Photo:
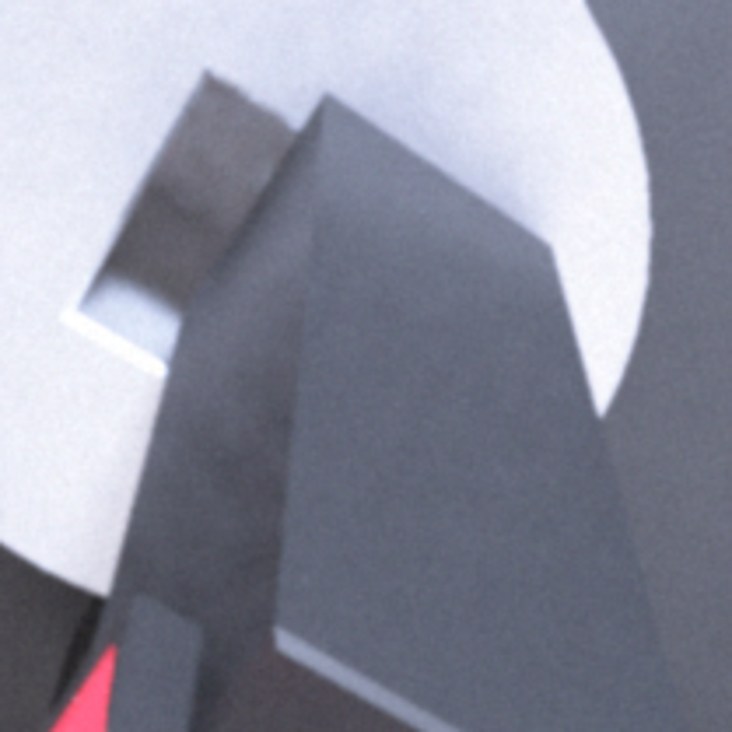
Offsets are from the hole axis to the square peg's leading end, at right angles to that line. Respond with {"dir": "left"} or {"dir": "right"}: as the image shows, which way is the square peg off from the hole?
{"dir": "right"}
